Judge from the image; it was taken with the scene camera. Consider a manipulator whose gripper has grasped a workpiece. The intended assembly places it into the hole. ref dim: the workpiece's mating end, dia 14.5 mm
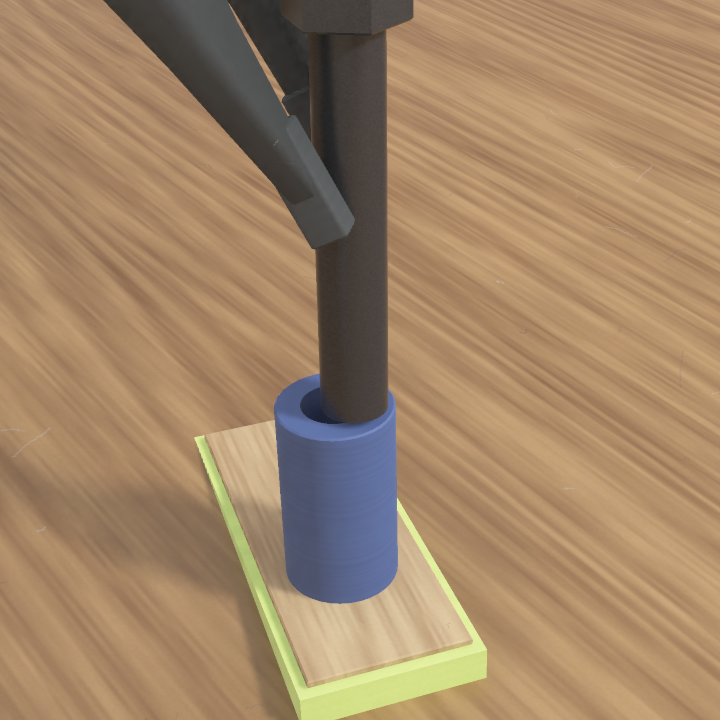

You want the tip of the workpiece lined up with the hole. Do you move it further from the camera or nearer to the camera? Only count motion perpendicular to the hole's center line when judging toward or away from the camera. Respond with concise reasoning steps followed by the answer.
Leading end at [354, 404], hole at [334, 403]
Gap along the axis ≈ 1.5 mm
Pushed straight in, it lands at [354, 410]
Its miss has a component of 7.5 px nearer to the camera
Scale that way ≈ 2.62 px/mm
Offset = 7.5 / 2.62 = 2.9 mm
Answer: Further

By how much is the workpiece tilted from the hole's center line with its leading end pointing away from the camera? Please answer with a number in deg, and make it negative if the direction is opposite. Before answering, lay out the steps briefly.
Leading end at [354, 404]
50 mm back along its center line: [350, 188]
If it were straight, that would be at [347, 191]
The difference has a component of 3.6 px further from the camera
At about 2.18 px/mm, that's 3.6 / 2.18 = 1.7 mm
Its tail end leans asin(1.7 / 50) = 2° that way, so its leading end points nearer to the camera
Answer: -2

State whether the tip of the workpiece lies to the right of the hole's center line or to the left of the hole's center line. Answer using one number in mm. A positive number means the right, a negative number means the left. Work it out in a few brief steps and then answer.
Leading end at [354, 404], hole at [334, 403]
Gap along the axis ≈ 1.5 mm
Pushed straight in, it lands at [354, 410]
Its miss has a component of 19.8 px to the right
Scale that way ≈ 4.63 px/mm
Offset = 19.8 / 4.63 = 4.3 mm
Answer: 4.3

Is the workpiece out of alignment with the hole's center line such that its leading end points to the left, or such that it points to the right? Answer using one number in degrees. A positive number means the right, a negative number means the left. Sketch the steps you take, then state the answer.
Leading end at [354, 404]
50 mm back along its center line: [350, 188]
If it were straight, that would be at [347, 191]
The difference has a component of 3.3 px to the right
At about 5.14 px/mm, that's 3.3 / 5.14 = 0.6 mm
Its tail end leans asin(0.6 / 50) = 1° that way, so its leading end points to the left
Answer: -1
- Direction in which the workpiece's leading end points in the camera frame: [0.02, 0.86, 0.51]
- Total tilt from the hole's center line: 2°
